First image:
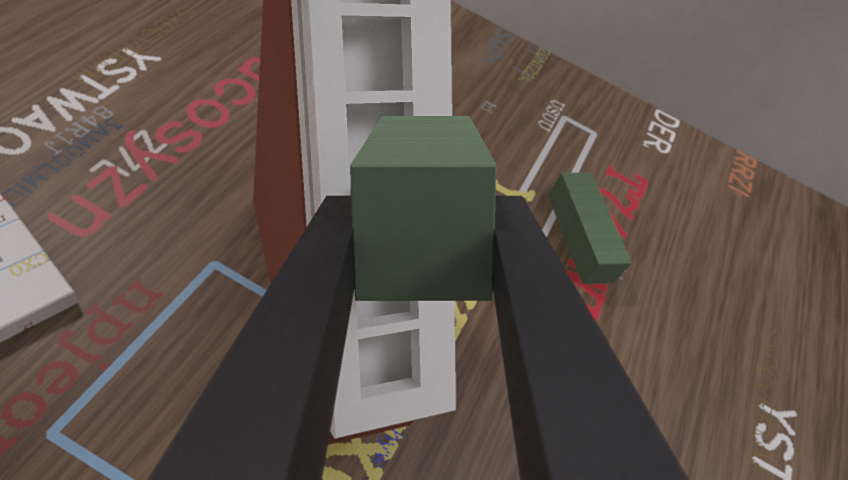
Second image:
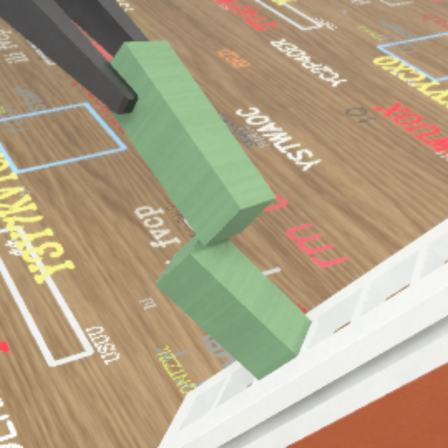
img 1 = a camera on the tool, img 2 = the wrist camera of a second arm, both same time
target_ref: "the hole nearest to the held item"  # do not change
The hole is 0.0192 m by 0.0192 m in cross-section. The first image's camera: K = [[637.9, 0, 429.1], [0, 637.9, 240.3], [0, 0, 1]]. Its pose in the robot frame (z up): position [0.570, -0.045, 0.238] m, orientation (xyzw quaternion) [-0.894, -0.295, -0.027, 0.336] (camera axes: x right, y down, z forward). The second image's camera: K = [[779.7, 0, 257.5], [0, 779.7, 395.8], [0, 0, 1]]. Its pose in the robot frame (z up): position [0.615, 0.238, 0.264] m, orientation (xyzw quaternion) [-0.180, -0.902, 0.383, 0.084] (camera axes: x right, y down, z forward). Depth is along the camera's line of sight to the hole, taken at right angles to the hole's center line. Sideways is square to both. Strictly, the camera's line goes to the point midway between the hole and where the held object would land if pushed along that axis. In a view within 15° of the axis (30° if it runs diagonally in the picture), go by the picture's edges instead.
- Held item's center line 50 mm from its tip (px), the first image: [423, 219]
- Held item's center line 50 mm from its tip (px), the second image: [145, 85]
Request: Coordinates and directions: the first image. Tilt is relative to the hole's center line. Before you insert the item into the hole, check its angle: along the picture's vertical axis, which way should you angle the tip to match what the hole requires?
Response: Down
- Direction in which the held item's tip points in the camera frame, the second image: [0.57, 0.82, -0.02]
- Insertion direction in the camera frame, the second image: [0.70, 0.64, 0.31]
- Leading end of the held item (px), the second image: [240, 222]
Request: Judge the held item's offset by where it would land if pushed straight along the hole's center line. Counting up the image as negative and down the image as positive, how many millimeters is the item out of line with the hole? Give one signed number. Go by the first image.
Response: +2.6 mm
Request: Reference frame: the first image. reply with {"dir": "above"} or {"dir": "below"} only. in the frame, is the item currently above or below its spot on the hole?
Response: {"dir": "below"}
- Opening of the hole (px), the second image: [333, 319]
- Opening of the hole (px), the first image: [381, 138]
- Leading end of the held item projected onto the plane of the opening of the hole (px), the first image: [368, 145]
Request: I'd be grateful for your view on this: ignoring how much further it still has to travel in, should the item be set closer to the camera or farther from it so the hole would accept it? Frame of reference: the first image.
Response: farther
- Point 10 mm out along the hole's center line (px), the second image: [311, 297]
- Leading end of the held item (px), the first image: [425, 159]
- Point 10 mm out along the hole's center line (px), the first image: [394, 140]
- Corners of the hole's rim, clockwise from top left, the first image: [346, 103], [413, 101], [415, 170], [349, 175]
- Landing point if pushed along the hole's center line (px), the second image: [332, 314]
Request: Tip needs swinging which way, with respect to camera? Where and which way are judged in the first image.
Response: Toward the camera.
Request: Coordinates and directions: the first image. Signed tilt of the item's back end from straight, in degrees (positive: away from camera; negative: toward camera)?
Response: -22°
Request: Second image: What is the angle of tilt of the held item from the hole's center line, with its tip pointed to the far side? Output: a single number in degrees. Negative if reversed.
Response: -21
